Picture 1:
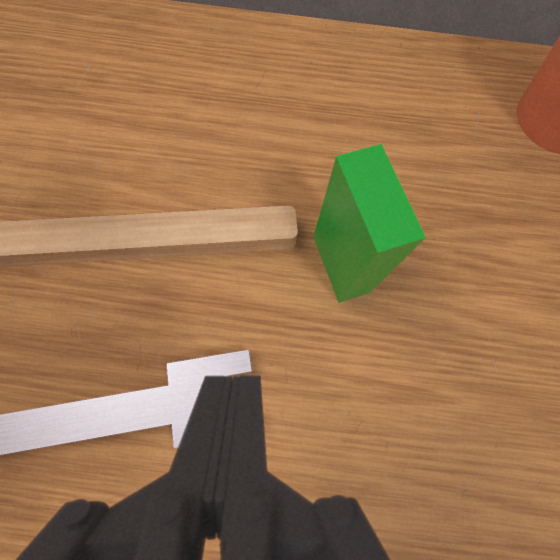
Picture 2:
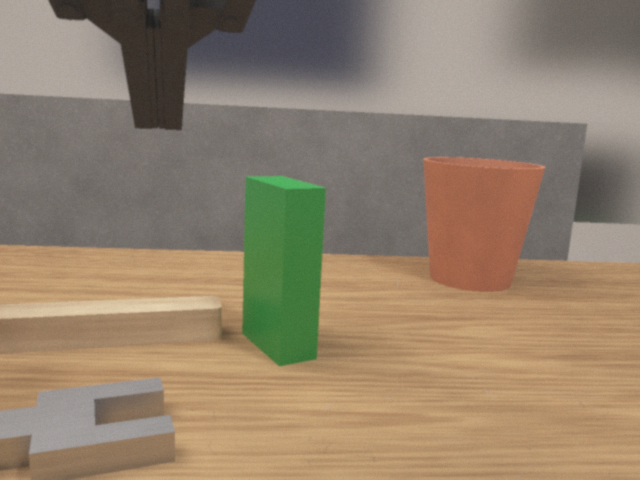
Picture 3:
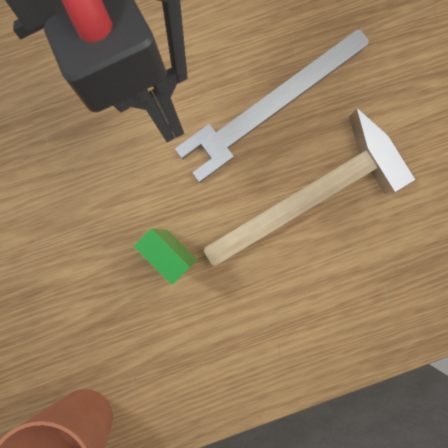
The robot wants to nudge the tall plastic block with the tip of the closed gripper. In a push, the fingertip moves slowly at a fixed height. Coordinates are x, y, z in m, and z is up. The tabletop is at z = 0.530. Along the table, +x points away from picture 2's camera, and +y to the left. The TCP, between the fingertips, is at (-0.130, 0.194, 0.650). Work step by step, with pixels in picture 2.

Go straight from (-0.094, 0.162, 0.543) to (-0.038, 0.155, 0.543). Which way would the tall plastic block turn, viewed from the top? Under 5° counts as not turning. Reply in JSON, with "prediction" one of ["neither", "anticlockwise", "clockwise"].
Center of mass: (280, 266)
Path: (255, 365) to (279, 321)
The line of the push goes through the center of mass.
The fingertip meets that side 53° from head-on, so it slides along it, and the force ends up right of the center of mass.
That turns it counterclockwise.
Answer: {"prediction": "anticlockwise"}
